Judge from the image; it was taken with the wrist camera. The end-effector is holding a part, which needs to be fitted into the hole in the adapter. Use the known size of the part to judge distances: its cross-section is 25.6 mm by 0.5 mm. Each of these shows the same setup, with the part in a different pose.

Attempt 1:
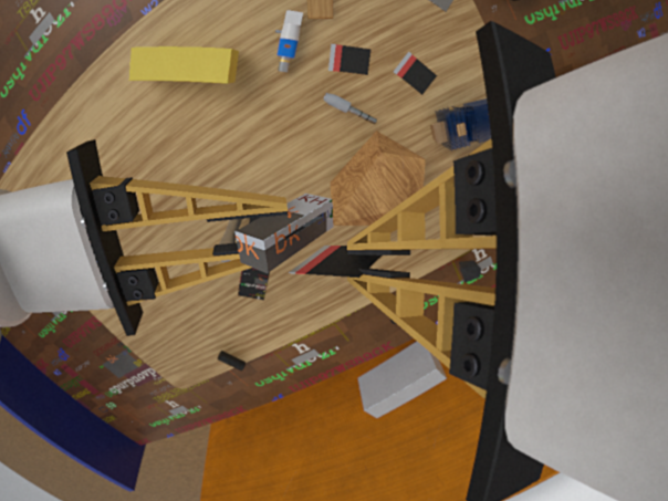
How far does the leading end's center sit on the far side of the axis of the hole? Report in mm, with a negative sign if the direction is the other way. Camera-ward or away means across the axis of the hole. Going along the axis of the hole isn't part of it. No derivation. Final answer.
7.6

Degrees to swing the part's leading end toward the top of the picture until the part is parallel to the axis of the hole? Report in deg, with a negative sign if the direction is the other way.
13

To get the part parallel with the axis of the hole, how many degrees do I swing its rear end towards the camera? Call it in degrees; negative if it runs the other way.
-13

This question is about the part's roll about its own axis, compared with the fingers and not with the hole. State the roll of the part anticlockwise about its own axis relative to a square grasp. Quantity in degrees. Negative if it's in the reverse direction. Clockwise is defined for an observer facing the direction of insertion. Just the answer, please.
28
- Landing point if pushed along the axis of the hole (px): (305, 258)
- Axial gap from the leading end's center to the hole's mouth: 1.3 mm

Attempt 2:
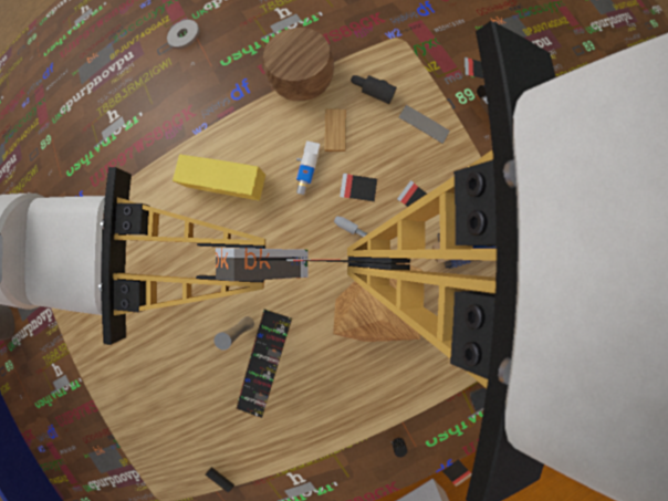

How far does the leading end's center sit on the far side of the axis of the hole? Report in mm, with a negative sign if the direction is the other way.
0.0

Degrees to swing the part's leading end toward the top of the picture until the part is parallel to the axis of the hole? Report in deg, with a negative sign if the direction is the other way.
0

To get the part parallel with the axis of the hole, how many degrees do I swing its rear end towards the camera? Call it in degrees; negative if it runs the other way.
0

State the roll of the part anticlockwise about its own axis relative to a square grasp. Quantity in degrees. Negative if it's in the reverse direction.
0
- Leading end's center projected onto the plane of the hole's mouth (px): (277, 258)
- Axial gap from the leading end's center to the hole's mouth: 21.1 mm

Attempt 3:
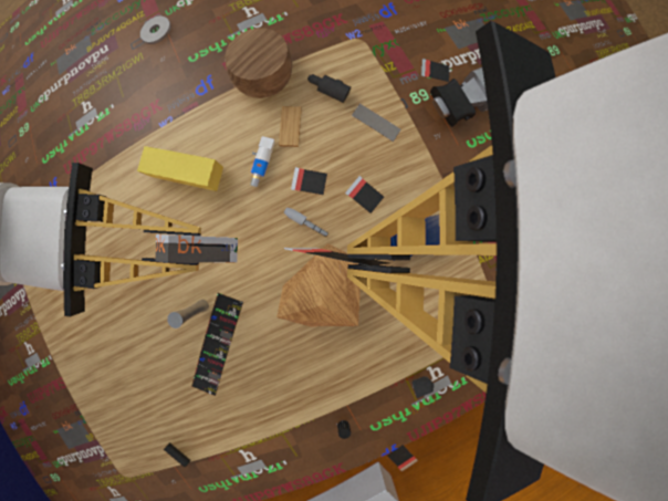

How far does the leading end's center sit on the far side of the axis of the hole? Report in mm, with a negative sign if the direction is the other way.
2.3

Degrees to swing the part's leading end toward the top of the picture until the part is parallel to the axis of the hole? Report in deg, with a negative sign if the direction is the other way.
-7

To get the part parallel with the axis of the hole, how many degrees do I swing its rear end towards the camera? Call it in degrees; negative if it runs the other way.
12

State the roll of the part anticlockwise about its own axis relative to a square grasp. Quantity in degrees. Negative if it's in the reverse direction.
1
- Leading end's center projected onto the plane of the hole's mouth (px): (211, 243)
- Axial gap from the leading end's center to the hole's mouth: 69.0 mm

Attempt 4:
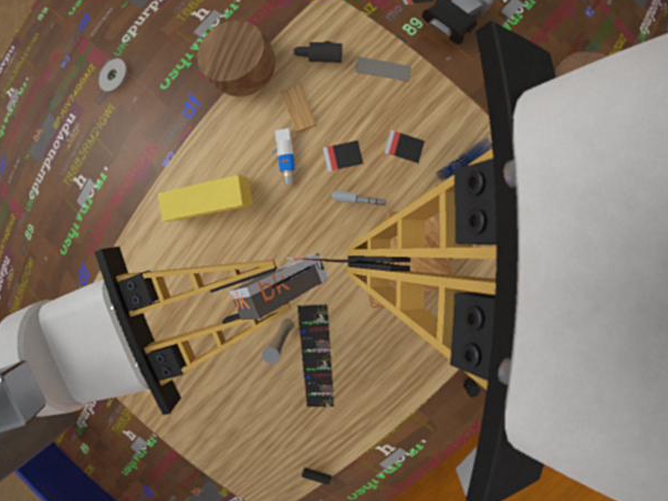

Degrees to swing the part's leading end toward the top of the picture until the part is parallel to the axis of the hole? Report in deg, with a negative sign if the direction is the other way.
-11

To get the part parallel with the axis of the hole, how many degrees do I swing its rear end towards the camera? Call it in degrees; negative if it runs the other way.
3

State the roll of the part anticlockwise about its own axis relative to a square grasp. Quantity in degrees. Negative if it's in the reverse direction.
-4
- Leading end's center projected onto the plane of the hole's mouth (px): (290, 264)
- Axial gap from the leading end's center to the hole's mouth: 12.7 mm

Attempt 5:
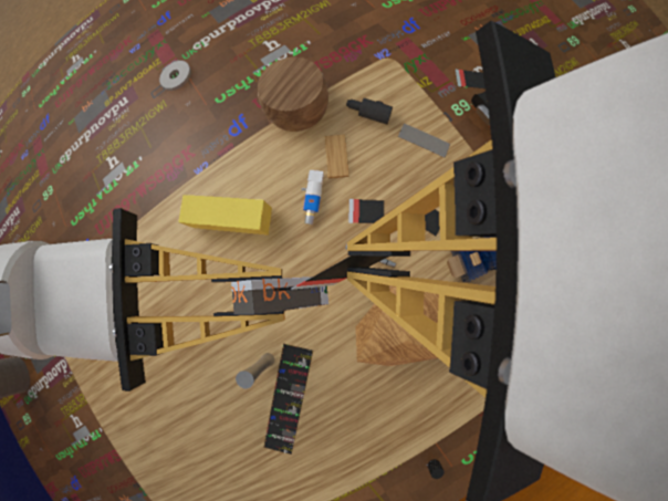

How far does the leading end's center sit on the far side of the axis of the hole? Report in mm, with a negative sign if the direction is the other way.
0.0

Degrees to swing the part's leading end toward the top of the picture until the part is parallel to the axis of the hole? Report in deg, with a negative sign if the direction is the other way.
16

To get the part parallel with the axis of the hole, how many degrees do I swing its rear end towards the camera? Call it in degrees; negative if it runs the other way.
-3

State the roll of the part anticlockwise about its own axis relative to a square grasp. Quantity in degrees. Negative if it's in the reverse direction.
1
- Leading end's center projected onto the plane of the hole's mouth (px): (295, 288)
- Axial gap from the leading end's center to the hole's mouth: 11.8 mm

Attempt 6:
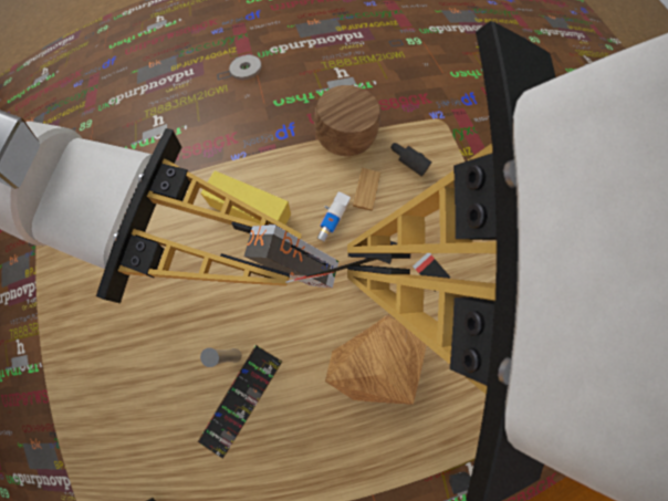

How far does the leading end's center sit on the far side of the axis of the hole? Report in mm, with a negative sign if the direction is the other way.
-12.3

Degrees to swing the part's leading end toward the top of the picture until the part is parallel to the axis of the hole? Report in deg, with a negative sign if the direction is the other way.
17

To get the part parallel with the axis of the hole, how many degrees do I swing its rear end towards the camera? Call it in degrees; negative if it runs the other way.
10

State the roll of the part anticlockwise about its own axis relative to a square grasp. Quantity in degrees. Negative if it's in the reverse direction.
2
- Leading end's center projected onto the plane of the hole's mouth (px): (290, 278)
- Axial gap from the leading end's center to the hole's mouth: 7.8 mm

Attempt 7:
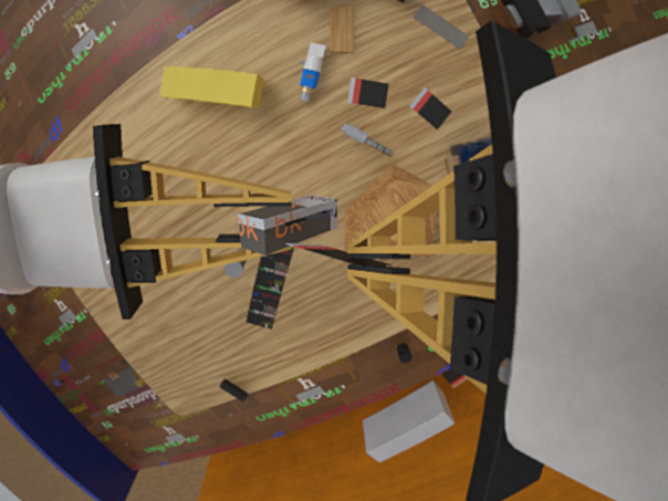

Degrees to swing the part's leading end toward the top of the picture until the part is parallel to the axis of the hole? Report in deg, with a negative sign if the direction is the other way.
0

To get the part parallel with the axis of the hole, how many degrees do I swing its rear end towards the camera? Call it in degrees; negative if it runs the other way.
2

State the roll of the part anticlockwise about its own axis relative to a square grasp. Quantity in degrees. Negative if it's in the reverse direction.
0
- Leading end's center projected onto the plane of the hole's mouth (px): (302, 243)
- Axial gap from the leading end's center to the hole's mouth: 1.7 mm

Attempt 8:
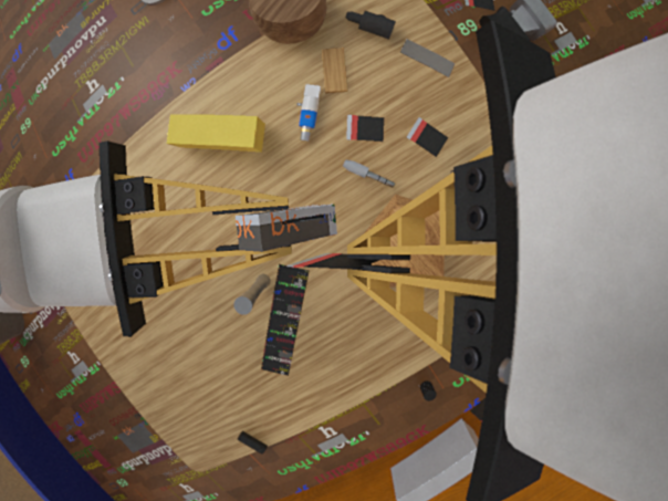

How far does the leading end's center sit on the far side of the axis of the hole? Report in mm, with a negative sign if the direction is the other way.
2.5

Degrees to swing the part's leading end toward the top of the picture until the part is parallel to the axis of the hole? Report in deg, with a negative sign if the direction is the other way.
2

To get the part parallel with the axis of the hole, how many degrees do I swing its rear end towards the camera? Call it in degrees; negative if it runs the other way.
-1

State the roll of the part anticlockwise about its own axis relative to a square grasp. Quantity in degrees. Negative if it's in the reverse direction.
12
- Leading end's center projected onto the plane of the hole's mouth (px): (307, 259)
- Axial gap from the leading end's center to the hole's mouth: 0.2 mm
